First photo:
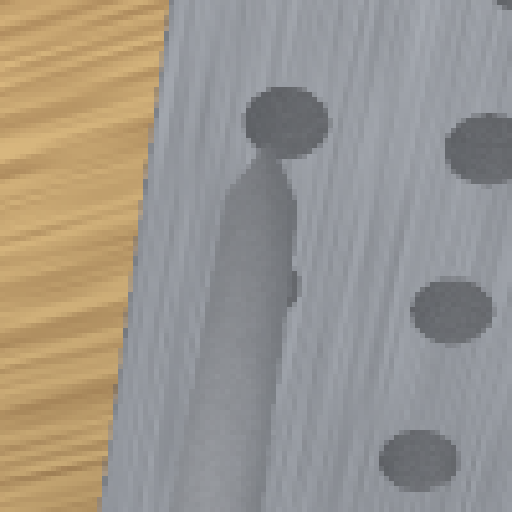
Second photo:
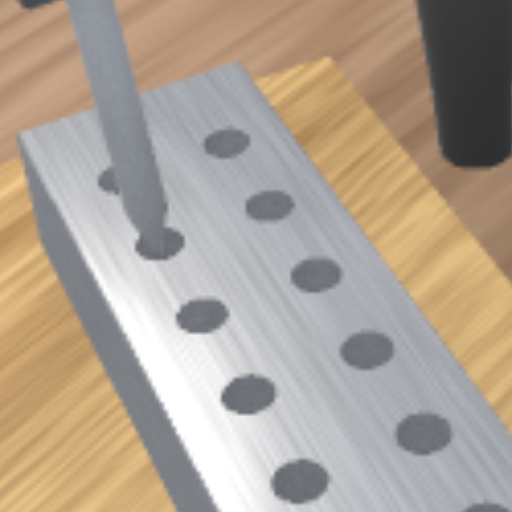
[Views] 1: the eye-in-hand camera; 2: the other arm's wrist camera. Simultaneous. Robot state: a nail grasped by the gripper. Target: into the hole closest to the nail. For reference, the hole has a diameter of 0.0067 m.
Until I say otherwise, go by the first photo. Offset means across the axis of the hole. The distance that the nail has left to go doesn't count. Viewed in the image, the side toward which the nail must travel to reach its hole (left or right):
Right
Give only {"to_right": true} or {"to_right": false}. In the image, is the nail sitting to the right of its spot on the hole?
{"to_right": false}
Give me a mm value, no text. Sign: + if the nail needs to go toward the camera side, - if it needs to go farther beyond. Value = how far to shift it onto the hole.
2
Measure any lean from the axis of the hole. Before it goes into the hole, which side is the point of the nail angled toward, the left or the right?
It's angled toward the right.
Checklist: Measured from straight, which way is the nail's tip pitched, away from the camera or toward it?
The tip is pitched 2° away from the camera.
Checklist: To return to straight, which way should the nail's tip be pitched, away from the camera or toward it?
The tip should be pitched 2° toward the camera.
